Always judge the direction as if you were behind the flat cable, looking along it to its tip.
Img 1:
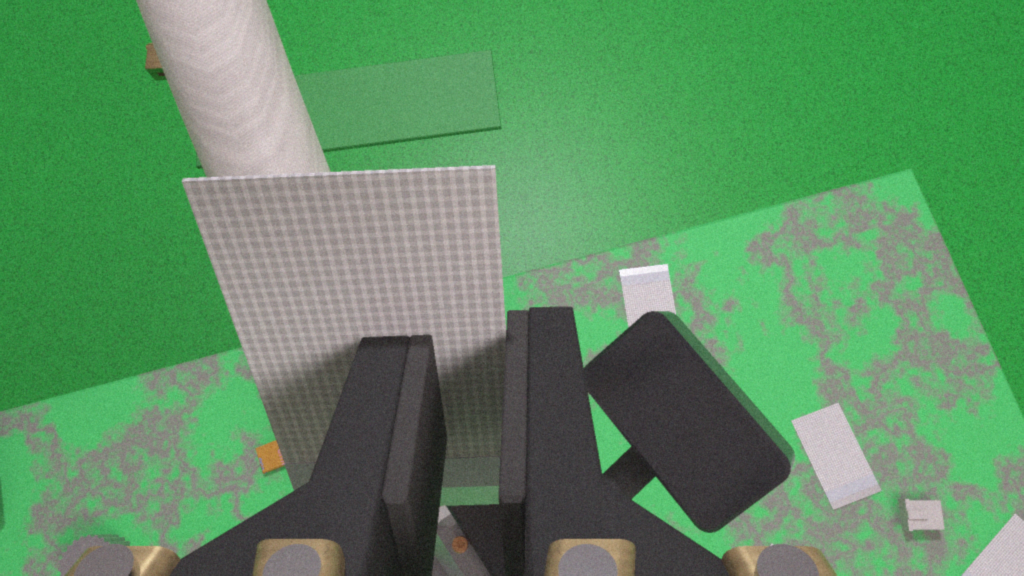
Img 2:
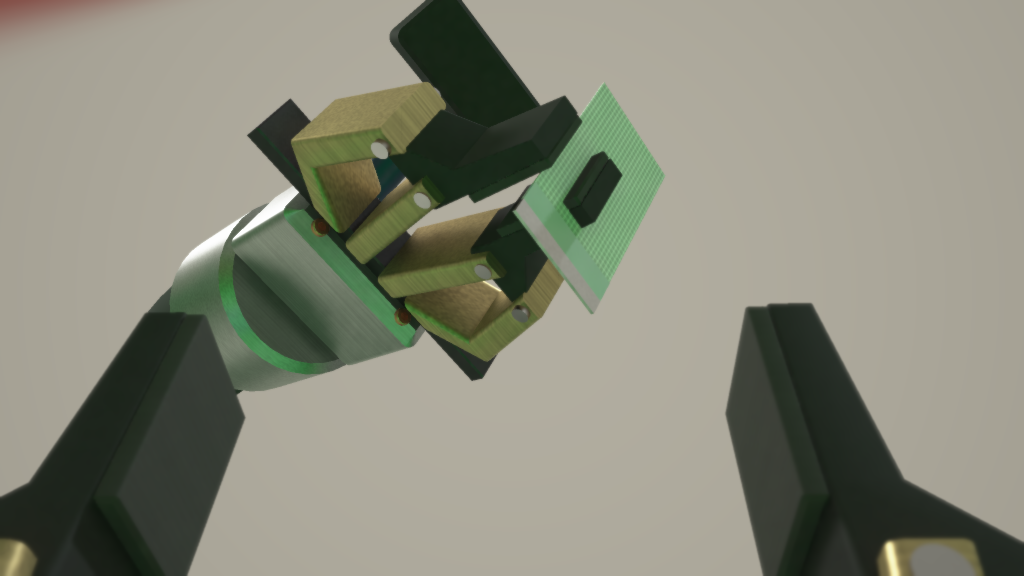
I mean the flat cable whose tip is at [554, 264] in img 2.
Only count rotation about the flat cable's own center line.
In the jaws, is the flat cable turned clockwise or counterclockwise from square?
Counterclockwise
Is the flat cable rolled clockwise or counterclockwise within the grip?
Counterclockwise
